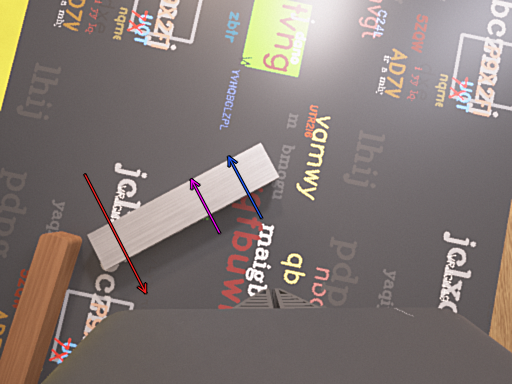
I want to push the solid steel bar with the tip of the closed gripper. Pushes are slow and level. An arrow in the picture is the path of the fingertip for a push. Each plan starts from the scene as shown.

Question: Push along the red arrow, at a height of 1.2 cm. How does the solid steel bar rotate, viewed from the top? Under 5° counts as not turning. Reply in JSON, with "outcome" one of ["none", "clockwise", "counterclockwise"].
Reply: {"outcome": "counterclockwise"}

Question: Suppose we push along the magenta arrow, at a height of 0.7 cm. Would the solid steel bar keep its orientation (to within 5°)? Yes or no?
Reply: No

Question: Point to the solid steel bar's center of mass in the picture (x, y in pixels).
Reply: (187, 205)
